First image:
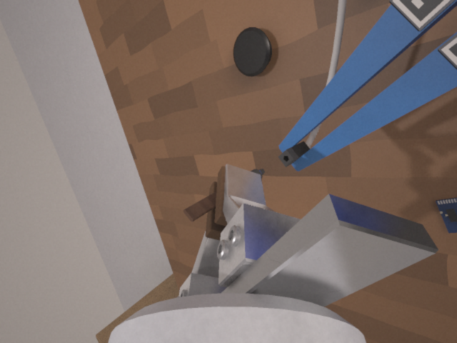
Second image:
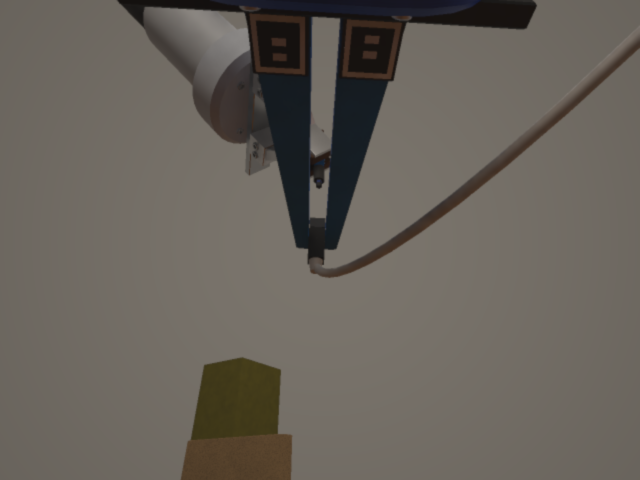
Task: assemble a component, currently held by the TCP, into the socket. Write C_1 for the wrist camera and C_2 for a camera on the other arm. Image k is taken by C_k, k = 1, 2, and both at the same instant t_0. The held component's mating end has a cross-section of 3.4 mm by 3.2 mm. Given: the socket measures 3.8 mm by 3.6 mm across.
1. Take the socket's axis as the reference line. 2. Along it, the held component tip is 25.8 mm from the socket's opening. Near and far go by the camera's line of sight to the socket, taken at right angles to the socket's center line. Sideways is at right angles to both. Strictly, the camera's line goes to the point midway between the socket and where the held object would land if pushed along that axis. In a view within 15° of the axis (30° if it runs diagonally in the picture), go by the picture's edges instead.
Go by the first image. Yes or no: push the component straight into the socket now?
No. Roll the component 11° clockwise, as seen from its tail end. Then guide it straight in.
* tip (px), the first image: x=262, y=171
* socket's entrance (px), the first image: x=286, y=158
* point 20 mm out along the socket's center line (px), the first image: x=268, y=168
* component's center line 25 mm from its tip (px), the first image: x=233, y=188
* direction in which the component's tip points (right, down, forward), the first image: [0.65, -0.34, 0.68]
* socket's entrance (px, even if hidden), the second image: x=317, y=222
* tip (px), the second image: x=319, y=187
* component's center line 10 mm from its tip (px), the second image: x=319, y=174
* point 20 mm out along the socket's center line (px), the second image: x=318, y=194
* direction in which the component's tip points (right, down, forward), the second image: [0.01, 0.82, -0.57]
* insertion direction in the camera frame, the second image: [-0.02, 0.83, -0.55]
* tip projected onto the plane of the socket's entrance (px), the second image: x=317, y=222
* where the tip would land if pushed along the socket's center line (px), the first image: x=286, y=158
